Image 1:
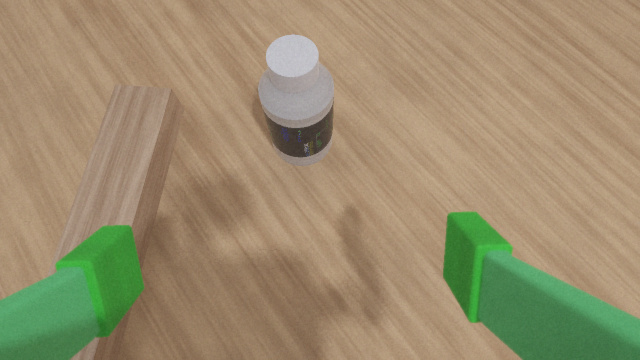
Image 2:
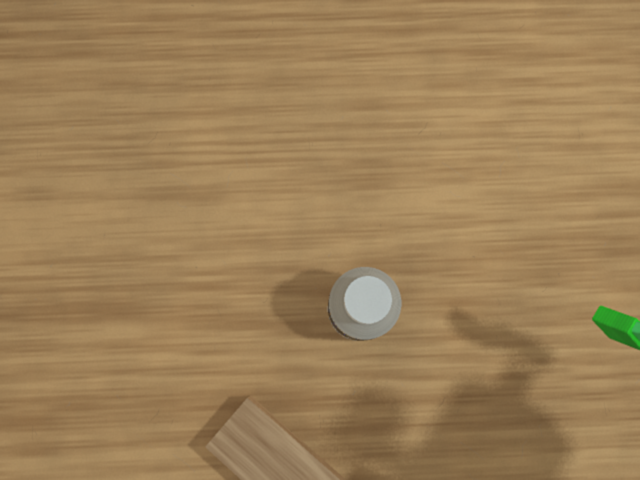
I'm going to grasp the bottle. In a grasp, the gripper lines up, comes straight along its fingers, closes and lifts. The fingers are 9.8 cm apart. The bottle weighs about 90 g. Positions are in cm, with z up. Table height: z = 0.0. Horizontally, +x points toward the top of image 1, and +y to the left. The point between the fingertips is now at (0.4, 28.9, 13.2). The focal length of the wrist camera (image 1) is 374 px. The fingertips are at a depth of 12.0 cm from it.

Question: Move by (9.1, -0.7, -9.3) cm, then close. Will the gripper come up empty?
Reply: Yes
